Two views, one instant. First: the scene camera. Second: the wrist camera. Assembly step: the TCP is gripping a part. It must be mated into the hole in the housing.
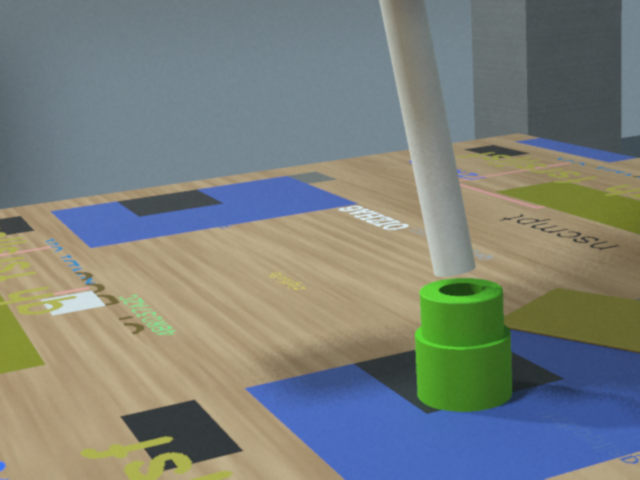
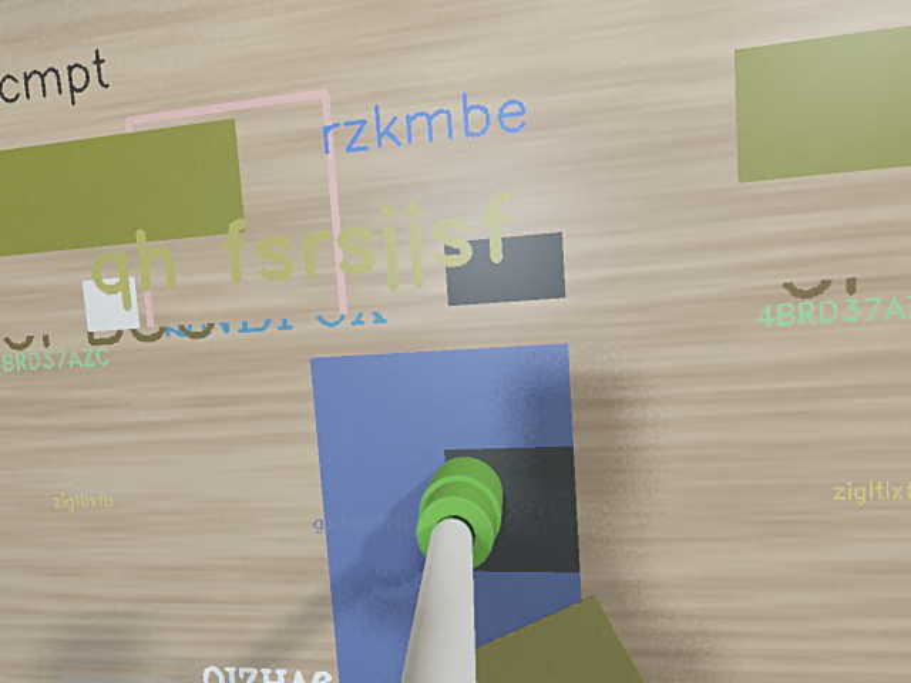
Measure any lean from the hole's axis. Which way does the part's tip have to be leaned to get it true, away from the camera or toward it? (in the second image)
Toward
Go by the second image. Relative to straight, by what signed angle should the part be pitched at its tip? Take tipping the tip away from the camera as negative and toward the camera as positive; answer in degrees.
+8°
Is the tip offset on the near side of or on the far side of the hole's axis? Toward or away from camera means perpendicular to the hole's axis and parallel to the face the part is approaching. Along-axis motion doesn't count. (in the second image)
Near side
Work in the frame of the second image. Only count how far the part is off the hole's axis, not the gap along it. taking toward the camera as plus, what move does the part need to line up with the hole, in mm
-1.8 mm
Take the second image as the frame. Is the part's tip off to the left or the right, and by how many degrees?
The left, 4°
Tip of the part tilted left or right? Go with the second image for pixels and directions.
Left
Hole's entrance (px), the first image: [461, 289]
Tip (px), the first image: [455, 270]
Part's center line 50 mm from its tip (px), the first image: [423, 108]
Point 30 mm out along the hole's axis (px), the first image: [457, 193]
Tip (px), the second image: [451, 539]
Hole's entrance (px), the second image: [454, 535]
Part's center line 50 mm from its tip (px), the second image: [442, 637]
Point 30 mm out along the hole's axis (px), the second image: [438, 592]
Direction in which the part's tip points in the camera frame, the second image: [0.03, 0.04, 1.00]
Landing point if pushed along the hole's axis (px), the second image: [454, 529]
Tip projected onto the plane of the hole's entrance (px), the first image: [455, 290]
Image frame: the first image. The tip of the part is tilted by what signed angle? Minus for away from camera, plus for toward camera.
+2°
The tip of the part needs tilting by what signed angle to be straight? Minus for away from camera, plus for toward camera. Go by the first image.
-2°
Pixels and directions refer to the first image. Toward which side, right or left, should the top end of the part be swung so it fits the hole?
right
